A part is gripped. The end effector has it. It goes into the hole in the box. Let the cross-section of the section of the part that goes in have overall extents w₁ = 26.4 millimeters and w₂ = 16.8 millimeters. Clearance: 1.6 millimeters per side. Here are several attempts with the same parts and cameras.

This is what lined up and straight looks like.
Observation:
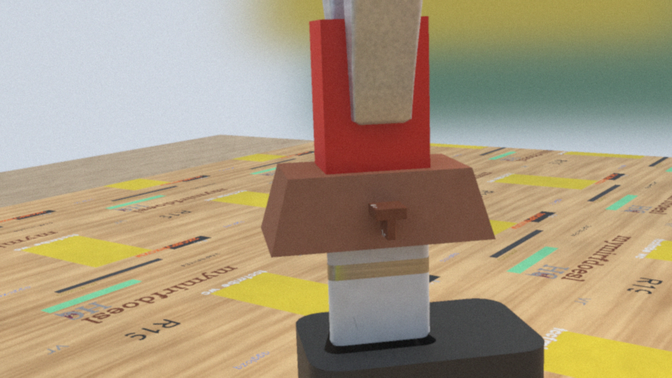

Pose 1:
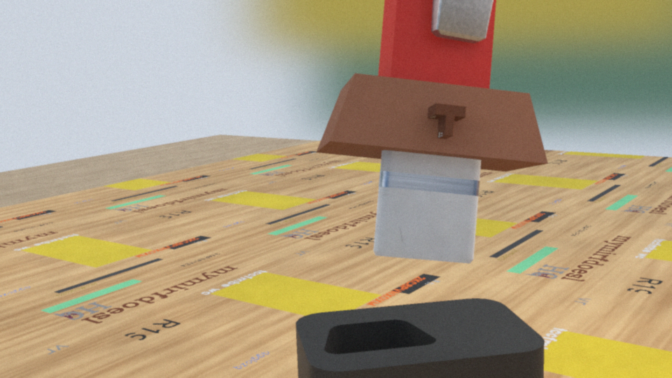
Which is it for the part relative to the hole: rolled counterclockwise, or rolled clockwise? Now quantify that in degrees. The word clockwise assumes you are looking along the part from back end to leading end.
Clockwise, 3 degrees
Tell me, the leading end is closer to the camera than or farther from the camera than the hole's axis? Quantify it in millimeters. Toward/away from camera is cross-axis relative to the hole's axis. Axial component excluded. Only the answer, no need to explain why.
Farther, 3 mm
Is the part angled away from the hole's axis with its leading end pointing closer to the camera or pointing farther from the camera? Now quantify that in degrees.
Closer, 15 degrees

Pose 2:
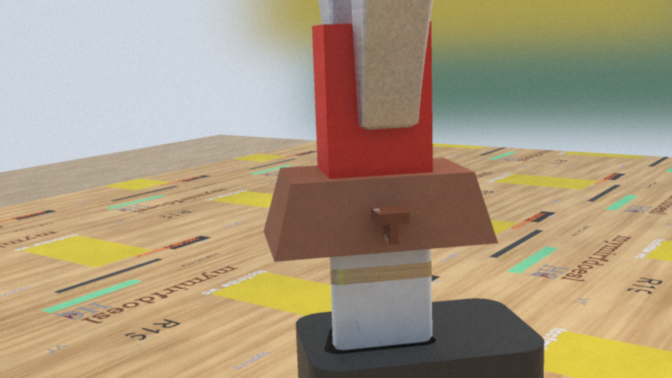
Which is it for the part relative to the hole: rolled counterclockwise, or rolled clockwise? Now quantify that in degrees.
0 degrees
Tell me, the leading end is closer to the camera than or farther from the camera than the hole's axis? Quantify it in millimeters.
0 mm
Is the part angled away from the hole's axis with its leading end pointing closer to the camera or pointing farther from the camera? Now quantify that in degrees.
0 degrees

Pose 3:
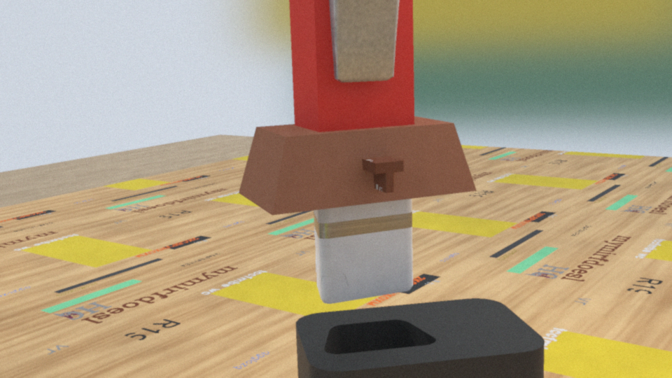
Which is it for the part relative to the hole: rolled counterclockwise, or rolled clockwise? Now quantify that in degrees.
Counterclockwise, 12 degrees
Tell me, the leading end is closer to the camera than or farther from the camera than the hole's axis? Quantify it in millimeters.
Farther, 6 mm
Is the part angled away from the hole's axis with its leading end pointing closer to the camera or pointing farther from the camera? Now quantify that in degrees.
0 degrees

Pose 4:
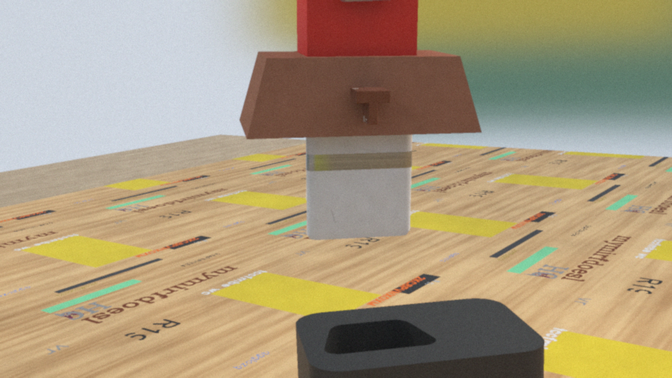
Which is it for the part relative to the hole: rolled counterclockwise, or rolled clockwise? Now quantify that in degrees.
0 degrees
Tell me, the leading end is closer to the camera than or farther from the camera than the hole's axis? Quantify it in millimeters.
Closer, 1 mm
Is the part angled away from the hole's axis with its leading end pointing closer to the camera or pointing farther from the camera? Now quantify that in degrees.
Farther, 2 degrees

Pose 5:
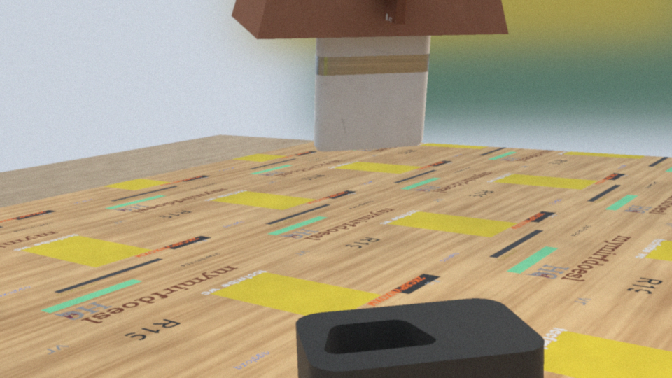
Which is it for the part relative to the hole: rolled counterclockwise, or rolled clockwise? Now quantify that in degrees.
Counterclockwise, 7 degrees
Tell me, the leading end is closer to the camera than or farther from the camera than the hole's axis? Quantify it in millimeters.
Closer, 13 mm
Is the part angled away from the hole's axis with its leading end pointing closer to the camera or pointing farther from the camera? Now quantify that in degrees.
Farther, 10 degrees

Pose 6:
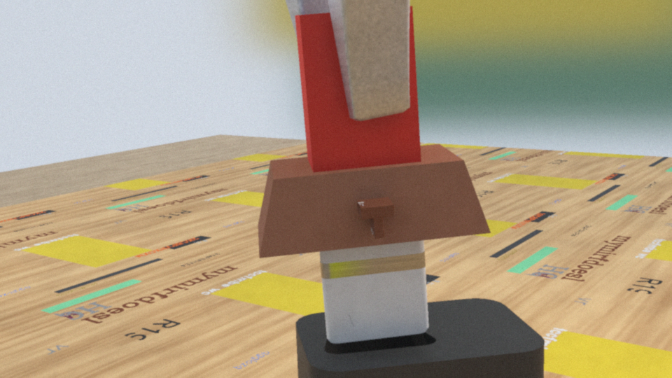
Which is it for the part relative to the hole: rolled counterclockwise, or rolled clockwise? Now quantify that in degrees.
Clockwise, 4 degrees
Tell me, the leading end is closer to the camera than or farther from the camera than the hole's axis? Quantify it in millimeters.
Closer, 2 mm
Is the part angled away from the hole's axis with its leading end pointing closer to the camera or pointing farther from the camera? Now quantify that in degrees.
Farther, 2 degrees

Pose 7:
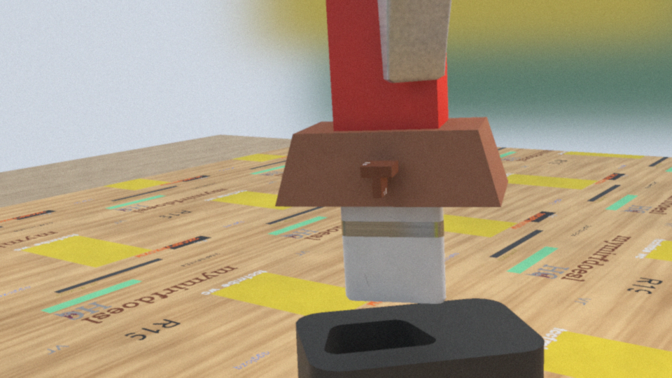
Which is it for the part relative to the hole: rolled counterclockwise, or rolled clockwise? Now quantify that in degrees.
Clockwise, 25 degrees
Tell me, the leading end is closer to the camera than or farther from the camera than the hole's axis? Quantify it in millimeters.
Farther, 2 mm
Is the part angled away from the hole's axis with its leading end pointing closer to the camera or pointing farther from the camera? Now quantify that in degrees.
0 degrees
